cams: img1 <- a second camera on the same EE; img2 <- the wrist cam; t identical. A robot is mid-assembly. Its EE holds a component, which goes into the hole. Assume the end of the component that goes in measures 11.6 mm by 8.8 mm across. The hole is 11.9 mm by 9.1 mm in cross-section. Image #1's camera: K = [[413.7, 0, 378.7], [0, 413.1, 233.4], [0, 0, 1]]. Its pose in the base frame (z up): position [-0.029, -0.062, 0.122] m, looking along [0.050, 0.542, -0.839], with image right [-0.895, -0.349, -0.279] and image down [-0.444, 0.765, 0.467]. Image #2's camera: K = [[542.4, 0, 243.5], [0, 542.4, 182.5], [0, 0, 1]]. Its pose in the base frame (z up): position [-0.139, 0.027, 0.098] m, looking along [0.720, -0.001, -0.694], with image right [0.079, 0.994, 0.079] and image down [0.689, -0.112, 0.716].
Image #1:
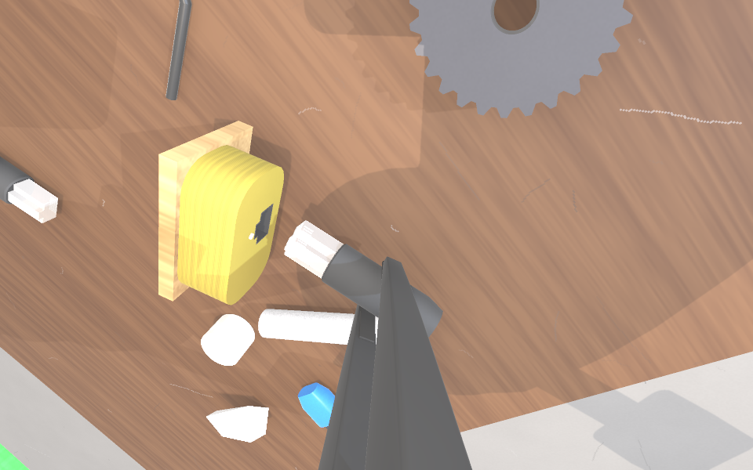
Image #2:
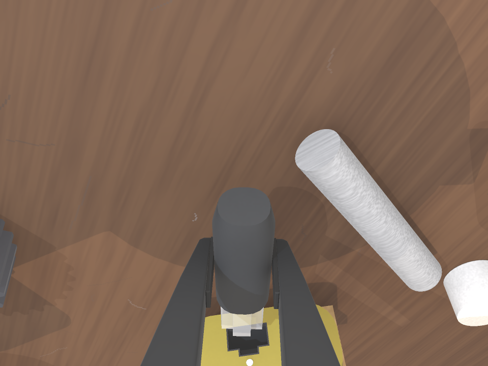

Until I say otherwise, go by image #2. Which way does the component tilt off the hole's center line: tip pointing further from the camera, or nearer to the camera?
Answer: further

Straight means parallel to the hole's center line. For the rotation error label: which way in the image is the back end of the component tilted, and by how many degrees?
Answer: Right, 8°

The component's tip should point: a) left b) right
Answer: b

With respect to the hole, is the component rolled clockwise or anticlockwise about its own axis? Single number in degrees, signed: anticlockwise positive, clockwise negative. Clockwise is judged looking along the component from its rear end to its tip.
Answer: -6

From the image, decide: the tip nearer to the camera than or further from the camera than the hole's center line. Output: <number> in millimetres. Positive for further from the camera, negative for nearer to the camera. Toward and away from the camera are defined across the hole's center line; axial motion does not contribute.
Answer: 0.0
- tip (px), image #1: (294, 236)
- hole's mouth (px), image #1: (264, 223)
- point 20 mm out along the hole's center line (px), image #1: (319, 247)
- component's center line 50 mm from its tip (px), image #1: (424, 320)
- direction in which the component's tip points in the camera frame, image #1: [-0.84, -0.54, 0.06]
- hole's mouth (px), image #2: (247, 336)
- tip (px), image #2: (242, 318)
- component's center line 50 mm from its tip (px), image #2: (243, 215)
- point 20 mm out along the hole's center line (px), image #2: (237, 302)
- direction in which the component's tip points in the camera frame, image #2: [-0.01, 0.65, 0.76]
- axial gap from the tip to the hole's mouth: 11.0 mm
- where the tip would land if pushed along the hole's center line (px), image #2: (247, 336)
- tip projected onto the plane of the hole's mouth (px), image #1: (264, 223)
